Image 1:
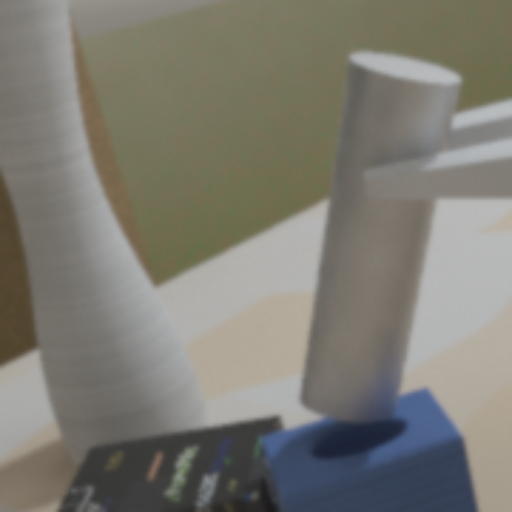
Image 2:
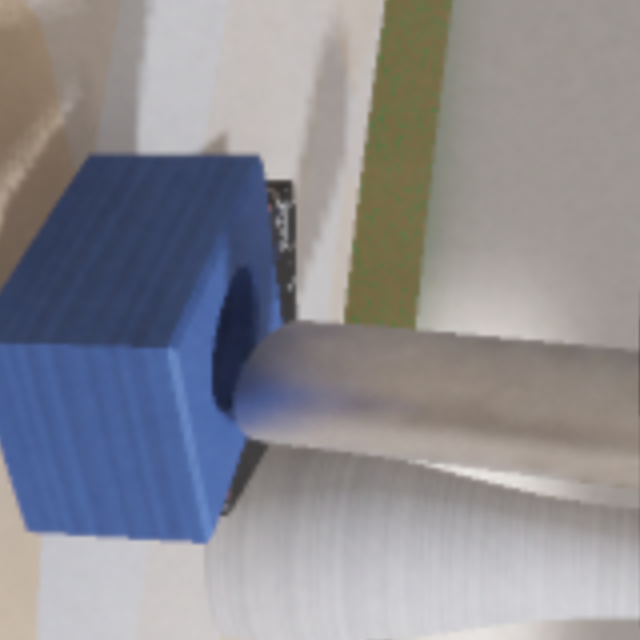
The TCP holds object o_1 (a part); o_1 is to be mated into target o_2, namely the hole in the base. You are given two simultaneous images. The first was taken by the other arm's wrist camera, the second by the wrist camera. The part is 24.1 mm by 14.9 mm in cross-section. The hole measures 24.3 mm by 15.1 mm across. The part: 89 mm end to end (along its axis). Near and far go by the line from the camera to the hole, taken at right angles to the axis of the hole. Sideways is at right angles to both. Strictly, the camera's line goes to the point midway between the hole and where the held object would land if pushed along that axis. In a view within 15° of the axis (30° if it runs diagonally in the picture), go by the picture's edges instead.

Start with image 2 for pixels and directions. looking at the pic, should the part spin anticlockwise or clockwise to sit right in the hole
anticlockwise
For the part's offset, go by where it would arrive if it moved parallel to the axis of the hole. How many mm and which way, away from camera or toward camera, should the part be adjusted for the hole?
4.1 mm toward the camera.
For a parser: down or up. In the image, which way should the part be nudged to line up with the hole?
up
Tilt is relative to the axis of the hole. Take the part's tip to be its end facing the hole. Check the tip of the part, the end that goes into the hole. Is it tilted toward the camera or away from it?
Away from it
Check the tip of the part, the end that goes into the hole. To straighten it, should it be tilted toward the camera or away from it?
Toward the camera
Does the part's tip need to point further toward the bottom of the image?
Yes
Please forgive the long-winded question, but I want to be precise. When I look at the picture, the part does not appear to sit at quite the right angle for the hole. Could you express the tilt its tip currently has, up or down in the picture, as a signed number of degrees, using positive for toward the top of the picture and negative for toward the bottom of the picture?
+3°
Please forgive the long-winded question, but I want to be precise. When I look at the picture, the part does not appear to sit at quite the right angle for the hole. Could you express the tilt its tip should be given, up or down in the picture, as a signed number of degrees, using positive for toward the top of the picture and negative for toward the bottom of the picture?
-3°
